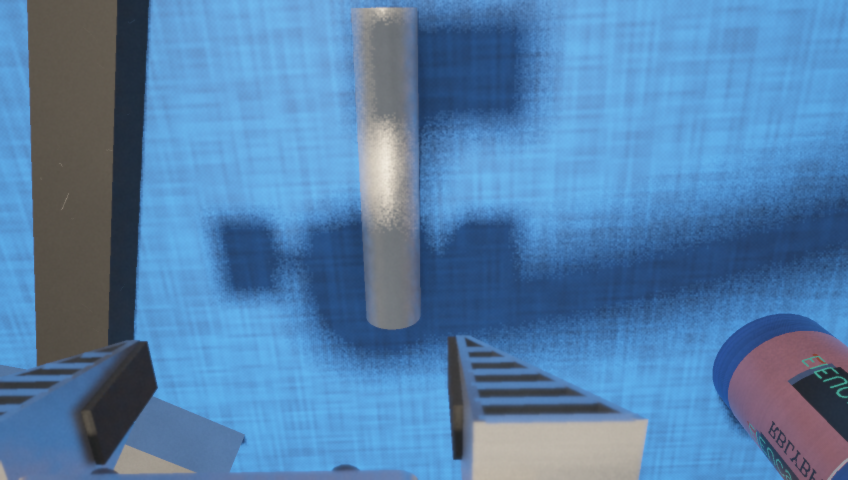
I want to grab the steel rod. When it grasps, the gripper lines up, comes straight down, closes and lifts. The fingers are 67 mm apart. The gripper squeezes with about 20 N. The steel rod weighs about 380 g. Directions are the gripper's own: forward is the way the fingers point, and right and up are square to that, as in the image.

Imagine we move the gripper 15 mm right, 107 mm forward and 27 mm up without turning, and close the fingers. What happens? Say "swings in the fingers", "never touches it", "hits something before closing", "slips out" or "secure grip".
secure grip
